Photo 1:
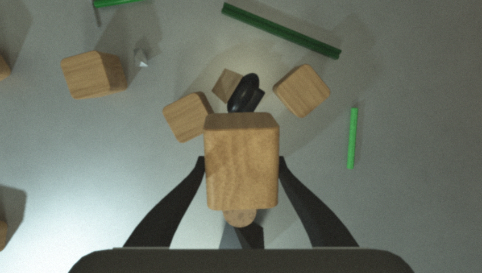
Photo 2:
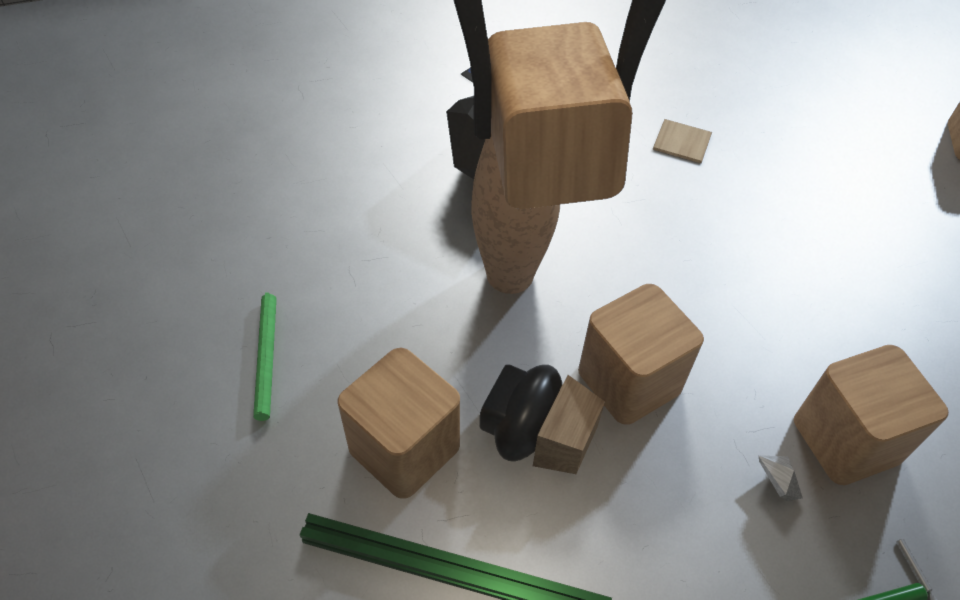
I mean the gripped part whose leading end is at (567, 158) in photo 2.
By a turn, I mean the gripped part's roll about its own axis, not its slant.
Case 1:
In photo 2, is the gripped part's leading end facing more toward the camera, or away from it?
Toward

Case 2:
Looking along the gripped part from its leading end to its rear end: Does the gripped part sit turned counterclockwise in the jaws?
Yes

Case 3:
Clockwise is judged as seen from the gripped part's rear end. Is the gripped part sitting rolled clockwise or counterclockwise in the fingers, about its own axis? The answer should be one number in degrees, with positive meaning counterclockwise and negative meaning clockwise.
-3

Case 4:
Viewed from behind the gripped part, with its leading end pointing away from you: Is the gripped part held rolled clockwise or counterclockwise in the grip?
Clockwise

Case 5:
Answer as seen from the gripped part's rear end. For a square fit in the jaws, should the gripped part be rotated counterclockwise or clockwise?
Counterclockwise
